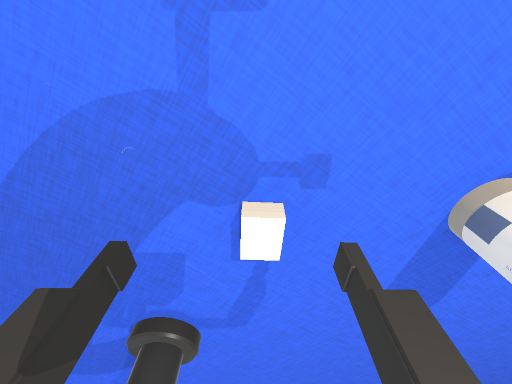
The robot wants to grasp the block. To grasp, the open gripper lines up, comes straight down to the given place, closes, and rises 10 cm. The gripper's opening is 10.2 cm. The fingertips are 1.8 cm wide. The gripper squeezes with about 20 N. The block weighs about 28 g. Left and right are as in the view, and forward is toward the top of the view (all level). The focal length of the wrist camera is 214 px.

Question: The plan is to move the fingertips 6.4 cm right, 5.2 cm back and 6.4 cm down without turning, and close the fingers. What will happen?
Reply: A finger hits the block on the way in.

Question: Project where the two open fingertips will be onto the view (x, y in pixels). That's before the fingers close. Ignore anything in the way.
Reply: [258, 239] and [374, 239]

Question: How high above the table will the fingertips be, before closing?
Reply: 0.7 cm

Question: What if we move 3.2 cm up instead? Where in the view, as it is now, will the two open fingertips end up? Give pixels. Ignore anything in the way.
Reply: [91, 318] and [362, 319]

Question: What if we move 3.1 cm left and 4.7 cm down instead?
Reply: [120, 200] and [268, 201]

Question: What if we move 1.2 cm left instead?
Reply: [109, 253] and [312, 254]

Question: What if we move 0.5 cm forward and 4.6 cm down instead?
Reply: [164, 194] and [315, 195]
